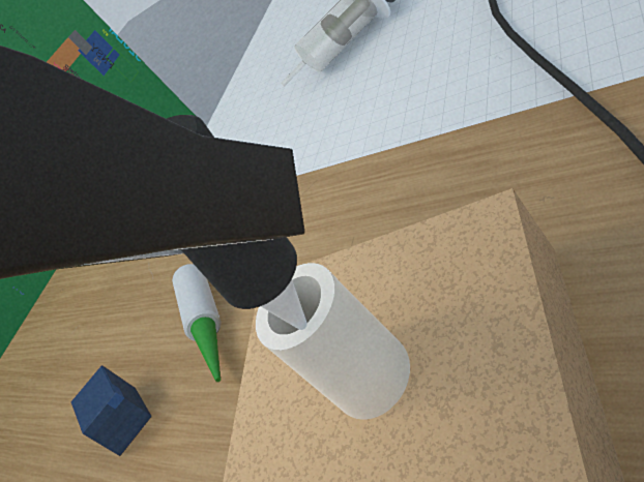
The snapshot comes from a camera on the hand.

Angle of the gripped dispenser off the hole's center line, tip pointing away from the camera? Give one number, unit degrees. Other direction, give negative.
+9
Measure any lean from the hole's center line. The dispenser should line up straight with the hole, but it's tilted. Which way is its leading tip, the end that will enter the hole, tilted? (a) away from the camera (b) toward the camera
a
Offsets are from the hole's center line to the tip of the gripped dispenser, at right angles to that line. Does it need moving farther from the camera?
Yes.
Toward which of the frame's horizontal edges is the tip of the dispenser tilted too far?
Toward the bottom edge
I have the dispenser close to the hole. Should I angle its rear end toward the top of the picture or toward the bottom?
Bottom
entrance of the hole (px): (293, 304)
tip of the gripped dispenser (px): (302, 325)
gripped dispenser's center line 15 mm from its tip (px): (271, 286)
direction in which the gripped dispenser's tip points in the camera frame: [0.46, 0.71, 0.54]
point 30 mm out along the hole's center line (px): (209, 227)
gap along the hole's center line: 0.4 mm
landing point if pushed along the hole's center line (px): (303, 326)
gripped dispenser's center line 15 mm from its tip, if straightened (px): (260, 287)
